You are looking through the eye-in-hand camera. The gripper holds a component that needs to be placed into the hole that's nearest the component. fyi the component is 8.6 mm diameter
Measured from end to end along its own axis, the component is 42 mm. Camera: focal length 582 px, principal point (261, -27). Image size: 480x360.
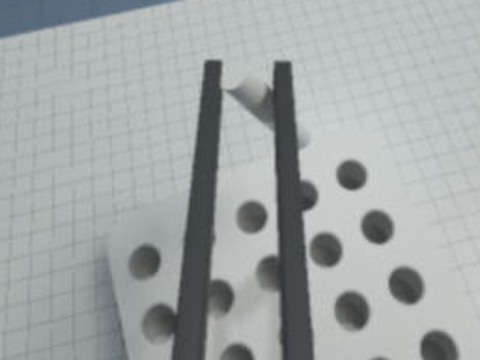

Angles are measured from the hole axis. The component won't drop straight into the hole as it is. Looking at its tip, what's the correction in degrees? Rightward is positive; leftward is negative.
-23°
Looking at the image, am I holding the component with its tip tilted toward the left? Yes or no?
No
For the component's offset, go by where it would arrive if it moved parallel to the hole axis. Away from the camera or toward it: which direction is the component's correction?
Away from the camera.
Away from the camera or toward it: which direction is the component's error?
Toward the camera.
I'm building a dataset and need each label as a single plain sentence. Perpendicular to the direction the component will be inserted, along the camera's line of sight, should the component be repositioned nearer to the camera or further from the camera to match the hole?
It should be repositioned further from the camera.
